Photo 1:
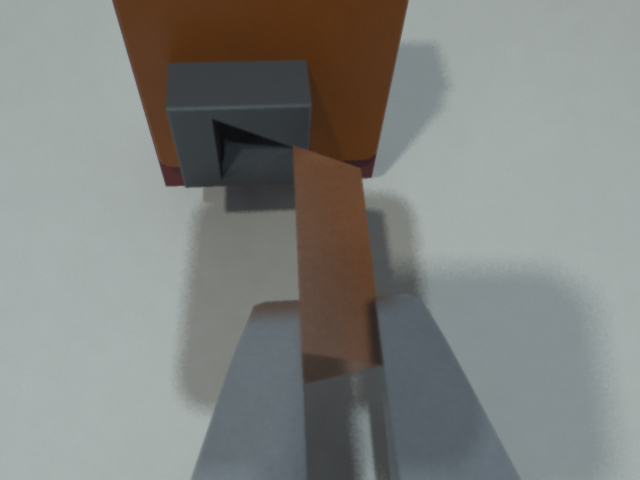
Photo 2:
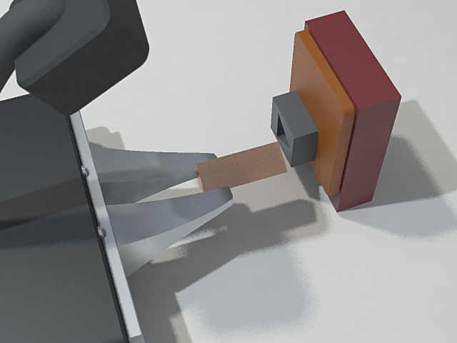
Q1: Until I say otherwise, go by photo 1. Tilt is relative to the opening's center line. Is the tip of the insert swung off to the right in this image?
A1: Yes.
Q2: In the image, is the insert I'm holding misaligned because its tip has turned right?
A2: Yes
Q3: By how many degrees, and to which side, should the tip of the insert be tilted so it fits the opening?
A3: 2° to the left
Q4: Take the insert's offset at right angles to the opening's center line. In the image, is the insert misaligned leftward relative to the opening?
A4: No
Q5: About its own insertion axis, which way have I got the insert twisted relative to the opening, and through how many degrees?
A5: Counterclockwise, through 3 degrees.
